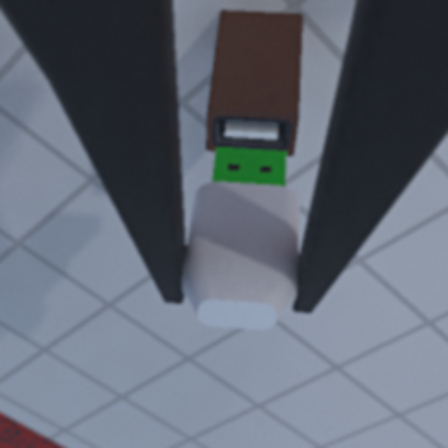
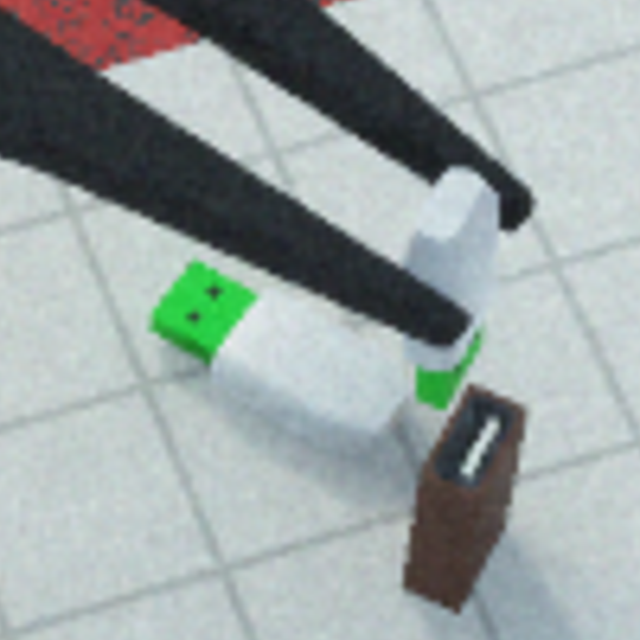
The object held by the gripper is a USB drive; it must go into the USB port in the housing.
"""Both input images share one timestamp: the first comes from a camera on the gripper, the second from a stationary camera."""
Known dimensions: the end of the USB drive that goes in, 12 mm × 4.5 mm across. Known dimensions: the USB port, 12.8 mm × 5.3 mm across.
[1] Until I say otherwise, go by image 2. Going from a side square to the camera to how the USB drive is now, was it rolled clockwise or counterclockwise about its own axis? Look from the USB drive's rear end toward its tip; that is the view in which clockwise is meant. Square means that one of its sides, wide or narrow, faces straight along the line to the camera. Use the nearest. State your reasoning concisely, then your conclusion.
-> Across its tip, its midline runs from (433, 366) to (464, 378)
Square to the camera, that would run from (432, 372) to (466, 372)
So it's rolled about 24° clockwise
Final answer: Clockwise
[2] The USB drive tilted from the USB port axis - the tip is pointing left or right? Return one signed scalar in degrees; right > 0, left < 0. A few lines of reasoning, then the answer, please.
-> Tip at (449, 372)
30 mm back along its center line: (449, 240)
If it were straight, that would be at (469, 247)
The difference has a component of 20.7 px left
At about 7.94 px/mm, that's 20.7 / 7.94 = 2.6 mm
Its rear end leans asin(2.6 / 30) = 5° that way, so its tip points right
Final answer: 5
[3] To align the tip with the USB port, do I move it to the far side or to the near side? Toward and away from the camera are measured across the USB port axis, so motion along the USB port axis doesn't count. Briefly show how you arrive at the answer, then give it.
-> Image 2: tip at (449, 372), USB port at (474, 441)
Image 1: tip at (250, 159), USB port at (251, 133)
Let g be the gap along the axis, d the offset away from image 2's camera, and s the offset to the right in image 2
s ≈ -4.9 mm
In image 2 it looks 8.5 mm out along the axis: 0.52 g + 0.85 d + 0.01 s = 8.5
In image 1 it looks 4.2 mm out along the axis: 0.61 g - 0.22 d + 0.76 s = 4.2
Solving: g = 13.6 mm, d = 1.7 mm
Final answer: Near side
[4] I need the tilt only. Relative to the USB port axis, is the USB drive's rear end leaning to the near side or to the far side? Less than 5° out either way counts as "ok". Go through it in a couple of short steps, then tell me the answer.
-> If it were straight, the USB drive would be seen about 32° from end-on
It's seen about 34° from end-on
Its rear end leans 34 - 32 = 2° to the far side, so its tip points to the near side
Final answer: ok
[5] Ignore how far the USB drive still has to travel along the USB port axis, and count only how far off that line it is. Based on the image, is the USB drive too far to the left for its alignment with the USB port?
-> Yes
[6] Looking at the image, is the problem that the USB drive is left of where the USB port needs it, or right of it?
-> It's left of it.
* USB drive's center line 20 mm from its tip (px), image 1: (243, 235)
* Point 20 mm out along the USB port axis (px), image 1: (244, 209)
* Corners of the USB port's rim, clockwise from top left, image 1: (217, 119), (287, 123), (284, 147), (216, 143)
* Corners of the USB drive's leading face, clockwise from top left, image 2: (452, 332), (483, 343), (445, 412), (414, 400)
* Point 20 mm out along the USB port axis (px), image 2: (488, 363)
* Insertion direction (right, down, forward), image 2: [0.00, 0.50, 0.87]
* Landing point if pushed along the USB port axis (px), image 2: (440, 425)
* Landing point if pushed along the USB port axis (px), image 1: (254, 109)
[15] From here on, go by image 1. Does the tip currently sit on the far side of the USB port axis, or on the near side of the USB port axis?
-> Near side
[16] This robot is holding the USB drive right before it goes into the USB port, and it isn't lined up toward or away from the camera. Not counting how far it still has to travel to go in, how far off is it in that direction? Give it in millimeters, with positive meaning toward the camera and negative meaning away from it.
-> +5.2 mm
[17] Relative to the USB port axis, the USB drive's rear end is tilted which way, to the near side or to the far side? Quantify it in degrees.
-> 5° to the near side
